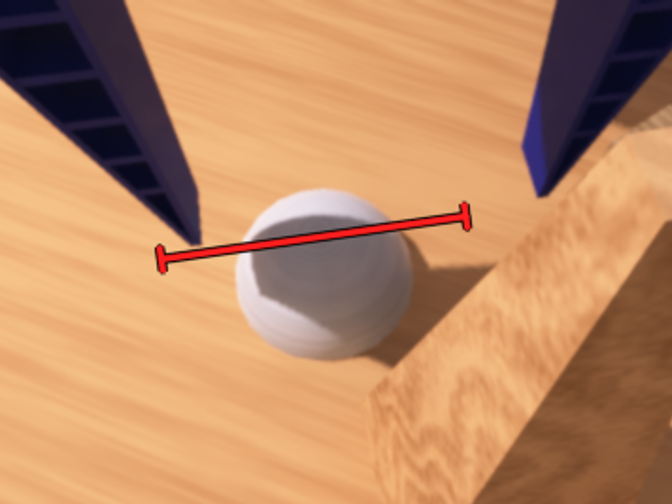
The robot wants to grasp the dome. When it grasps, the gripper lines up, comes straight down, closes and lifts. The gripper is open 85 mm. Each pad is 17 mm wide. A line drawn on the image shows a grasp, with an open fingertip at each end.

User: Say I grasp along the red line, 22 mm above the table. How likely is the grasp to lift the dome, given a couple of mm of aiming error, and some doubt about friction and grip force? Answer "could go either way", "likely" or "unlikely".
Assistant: unlikely
